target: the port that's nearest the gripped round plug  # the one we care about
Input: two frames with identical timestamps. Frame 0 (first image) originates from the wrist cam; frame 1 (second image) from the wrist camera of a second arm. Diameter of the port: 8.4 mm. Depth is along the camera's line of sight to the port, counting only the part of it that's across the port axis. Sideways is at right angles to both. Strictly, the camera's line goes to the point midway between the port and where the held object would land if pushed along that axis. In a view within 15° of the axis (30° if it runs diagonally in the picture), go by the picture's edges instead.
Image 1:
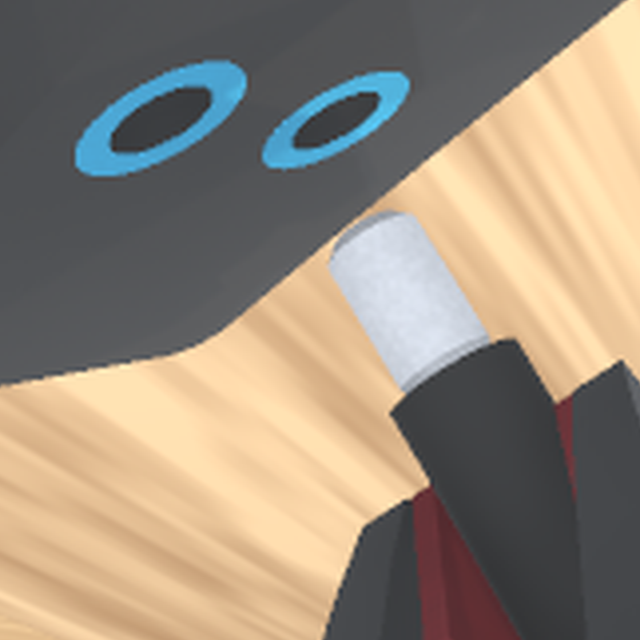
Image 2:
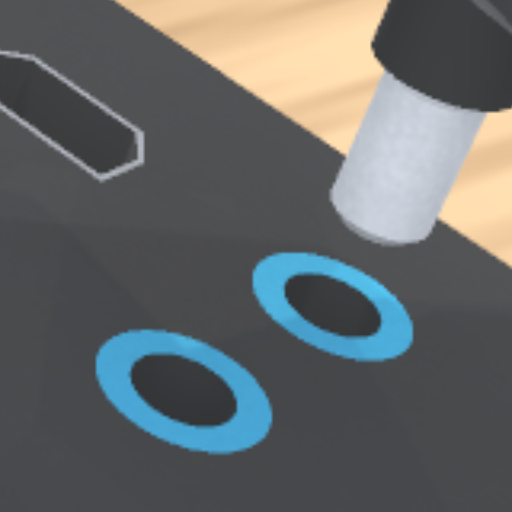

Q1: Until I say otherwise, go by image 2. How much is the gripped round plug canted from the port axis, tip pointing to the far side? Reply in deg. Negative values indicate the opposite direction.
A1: -1

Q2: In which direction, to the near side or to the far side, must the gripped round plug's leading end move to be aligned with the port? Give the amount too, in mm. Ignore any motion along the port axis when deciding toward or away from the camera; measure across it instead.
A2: Far side, 3 mm

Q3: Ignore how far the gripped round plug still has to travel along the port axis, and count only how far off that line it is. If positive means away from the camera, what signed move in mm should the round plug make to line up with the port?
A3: +3 mm

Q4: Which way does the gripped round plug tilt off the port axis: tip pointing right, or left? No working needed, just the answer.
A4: Right

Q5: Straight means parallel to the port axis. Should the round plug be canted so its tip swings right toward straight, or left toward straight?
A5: Left

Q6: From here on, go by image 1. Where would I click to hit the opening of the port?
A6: (336, 121)

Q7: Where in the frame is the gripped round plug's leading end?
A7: (364, 230)

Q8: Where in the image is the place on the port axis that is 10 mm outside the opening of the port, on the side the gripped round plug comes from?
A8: (394, 220)

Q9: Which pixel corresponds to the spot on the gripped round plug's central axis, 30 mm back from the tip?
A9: (558, 554)

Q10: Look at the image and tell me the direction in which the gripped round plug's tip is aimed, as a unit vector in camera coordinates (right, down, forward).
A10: [-0.49, -0.86, 0.12]

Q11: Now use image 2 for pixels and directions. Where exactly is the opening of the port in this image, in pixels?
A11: (332, 305)

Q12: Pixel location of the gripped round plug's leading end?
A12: (374, 223)

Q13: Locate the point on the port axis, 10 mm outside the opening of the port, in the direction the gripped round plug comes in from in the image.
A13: (381, 206)

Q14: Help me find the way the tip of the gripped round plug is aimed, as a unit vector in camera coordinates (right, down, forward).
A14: [-0.26, 0.78, 0.56]

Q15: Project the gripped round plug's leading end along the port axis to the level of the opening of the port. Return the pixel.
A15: (325, 324)

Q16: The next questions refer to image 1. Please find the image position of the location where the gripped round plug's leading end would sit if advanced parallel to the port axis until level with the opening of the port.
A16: (305, 129)
